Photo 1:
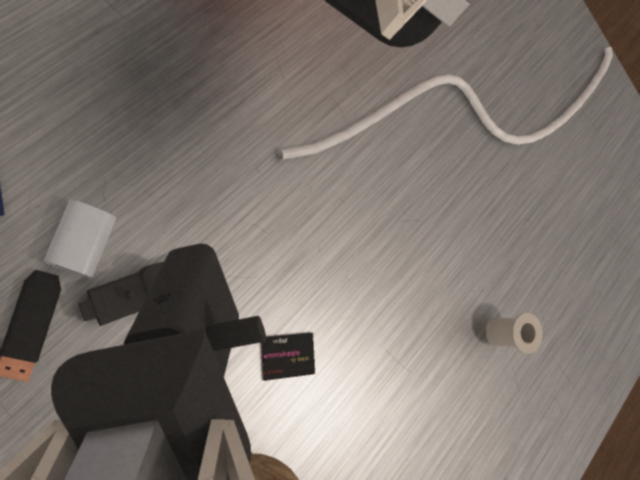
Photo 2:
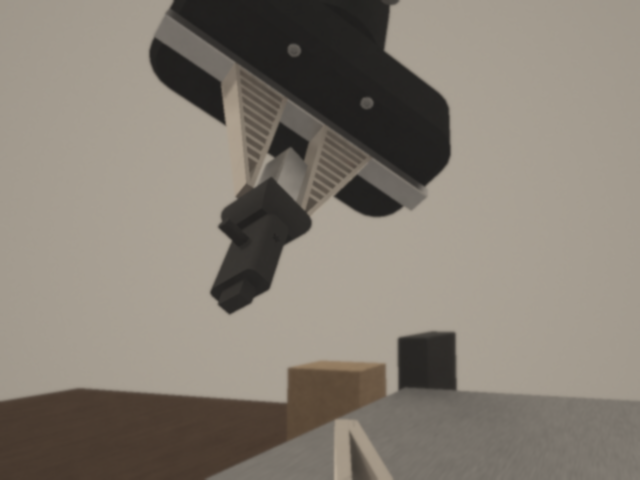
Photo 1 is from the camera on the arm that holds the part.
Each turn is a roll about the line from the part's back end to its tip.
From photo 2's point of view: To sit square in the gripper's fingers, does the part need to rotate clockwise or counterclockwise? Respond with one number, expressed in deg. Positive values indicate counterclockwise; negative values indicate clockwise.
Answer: +14
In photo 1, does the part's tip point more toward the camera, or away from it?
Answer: Away
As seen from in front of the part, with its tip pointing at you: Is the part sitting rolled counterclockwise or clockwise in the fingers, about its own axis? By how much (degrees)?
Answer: Clockwise, 14°
